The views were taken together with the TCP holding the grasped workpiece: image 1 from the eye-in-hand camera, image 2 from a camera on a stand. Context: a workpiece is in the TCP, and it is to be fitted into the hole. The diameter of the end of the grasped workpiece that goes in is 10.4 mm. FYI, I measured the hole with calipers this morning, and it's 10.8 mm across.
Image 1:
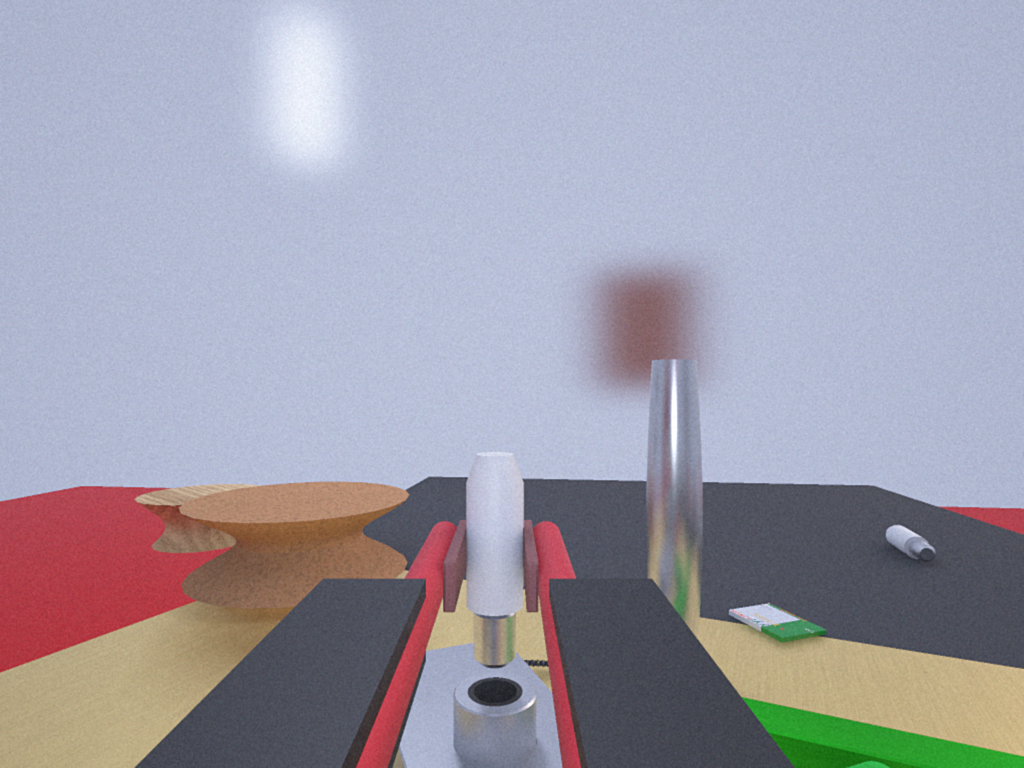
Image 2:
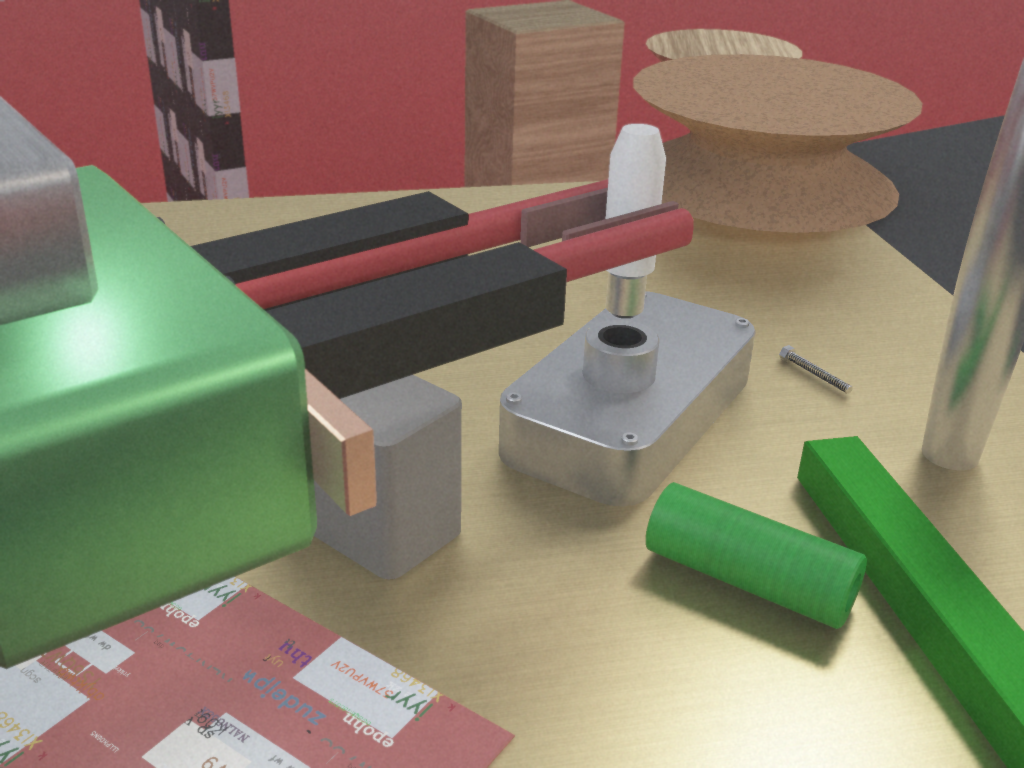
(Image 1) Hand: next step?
It's lined up and straight, so slide it straight in.
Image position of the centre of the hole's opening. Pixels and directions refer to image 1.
(495, 691)
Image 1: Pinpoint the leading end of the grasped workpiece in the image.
(494, 661)
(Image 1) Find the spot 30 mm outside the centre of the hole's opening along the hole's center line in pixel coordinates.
(495, 569)
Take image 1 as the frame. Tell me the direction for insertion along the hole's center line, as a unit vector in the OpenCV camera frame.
[0.00, 1.00, 0.00]
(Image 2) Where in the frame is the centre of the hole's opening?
(622, 336)
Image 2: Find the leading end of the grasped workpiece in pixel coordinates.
(624, 312)
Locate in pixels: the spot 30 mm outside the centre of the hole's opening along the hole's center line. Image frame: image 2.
(631, 235)
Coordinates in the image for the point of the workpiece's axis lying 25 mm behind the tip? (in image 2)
(631, 227)
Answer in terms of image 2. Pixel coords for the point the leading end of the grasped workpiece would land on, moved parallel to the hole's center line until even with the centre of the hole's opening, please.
(621, 336)
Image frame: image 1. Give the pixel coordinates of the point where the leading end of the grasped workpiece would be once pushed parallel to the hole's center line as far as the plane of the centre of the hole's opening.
(494, 691)
